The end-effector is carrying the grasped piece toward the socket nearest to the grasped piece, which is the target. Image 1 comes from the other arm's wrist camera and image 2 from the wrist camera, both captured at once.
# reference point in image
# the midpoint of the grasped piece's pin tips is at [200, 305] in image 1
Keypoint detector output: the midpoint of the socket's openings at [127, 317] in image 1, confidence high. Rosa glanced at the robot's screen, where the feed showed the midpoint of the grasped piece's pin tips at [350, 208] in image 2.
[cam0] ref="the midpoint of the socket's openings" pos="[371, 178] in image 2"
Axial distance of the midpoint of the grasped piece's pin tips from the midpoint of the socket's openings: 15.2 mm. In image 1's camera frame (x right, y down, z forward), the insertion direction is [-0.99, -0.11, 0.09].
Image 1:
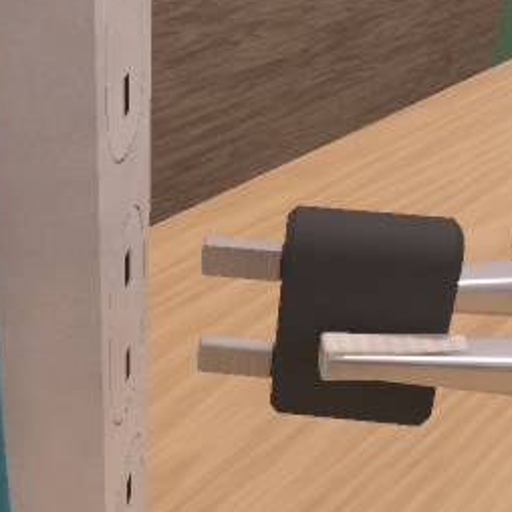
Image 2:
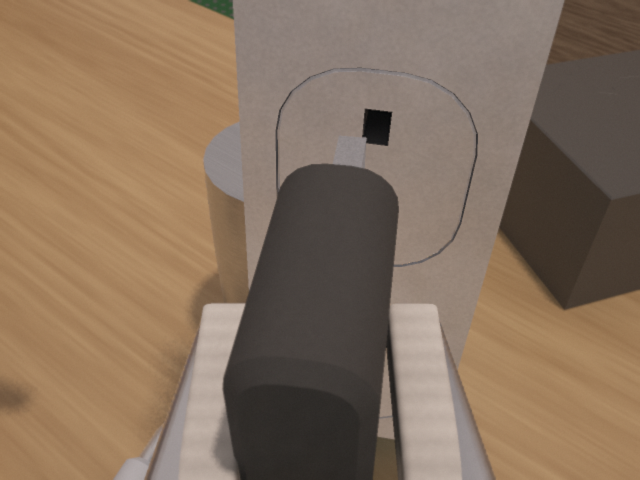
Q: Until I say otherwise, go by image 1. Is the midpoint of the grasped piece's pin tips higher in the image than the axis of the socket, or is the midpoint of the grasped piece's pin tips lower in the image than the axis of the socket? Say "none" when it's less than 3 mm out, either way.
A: Higher
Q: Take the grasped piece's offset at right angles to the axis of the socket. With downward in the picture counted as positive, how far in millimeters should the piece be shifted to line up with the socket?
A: +3.7 mm
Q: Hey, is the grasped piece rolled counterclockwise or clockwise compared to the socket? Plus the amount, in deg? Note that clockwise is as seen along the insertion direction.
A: Counterclockwise, 2°
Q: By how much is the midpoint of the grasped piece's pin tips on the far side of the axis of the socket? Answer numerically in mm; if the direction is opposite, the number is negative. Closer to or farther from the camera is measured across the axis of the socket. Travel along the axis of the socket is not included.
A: -4.3
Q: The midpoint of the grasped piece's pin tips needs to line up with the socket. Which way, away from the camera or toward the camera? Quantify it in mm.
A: Away, 4.3 mm
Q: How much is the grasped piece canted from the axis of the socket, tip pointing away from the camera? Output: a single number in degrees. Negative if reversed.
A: -1
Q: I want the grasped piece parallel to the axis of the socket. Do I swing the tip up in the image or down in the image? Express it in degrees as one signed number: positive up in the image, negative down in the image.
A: 1
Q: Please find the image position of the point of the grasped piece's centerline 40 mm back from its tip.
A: [402, 324]
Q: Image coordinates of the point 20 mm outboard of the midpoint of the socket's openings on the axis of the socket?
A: [224, 326]
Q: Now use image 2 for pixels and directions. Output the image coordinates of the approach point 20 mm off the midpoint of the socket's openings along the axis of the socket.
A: [357, 255]
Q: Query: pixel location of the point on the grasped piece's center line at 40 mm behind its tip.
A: [311, 428]
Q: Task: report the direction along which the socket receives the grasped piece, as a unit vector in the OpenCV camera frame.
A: [0.17, -0.67, 0.72]
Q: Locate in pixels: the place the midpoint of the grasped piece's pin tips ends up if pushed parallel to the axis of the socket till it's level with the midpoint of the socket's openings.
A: [361, 153]
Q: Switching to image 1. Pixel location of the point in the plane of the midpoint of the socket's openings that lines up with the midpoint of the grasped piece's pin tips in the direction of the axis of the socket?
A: [125, 298]
